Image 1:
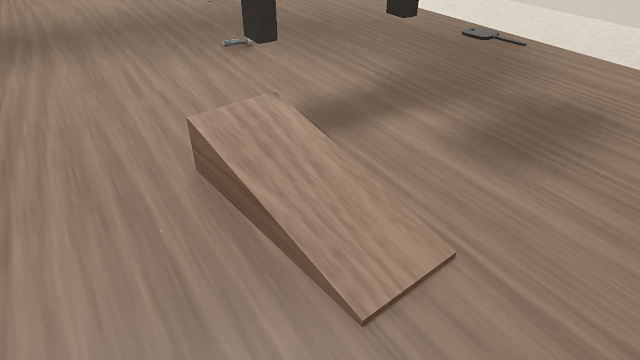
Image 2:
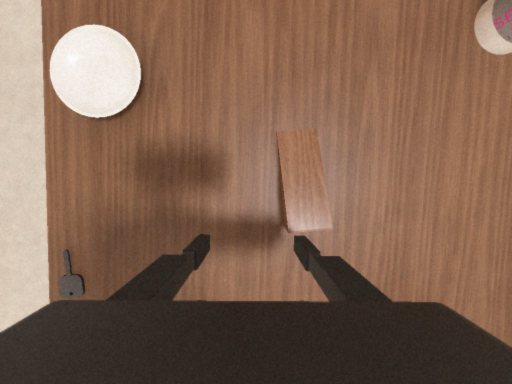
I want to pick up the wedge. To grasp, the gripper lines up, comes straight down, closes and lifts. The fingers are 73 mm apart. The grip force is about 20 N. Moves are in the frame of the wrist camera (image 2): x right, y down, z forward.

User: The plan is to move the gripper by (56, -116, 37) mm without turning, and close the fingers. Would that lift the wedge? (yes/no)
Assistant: no

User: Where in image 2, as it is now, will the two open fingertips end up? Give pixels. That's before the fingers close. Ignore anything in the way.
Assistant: (270, 125) and (337, 127)

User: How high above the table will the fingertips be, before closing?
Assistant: 9 mm

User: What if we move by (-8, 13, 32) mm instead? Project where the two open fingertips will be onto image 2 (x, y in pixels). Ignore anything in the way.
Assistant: (210, 245) and (279, 246)

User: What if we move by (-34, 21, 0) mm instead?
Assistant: (171, 266) and (254, 267)

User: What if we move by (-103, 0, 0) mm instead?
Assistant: (92, 242) and (176, 243)

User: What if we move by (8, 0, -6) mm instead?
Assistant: (217, 244) and (304, 245)

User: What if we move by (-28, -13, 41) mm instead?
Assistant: (194, 219) and (260, 220)

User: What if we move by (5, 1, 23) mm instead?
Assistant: (221, 237) and (294, 238)

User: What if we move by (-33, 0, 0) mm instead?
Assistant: (172, 242) and (255, 243)

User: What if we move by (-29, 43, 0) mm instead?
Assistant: (176, 292) and (260, 292)
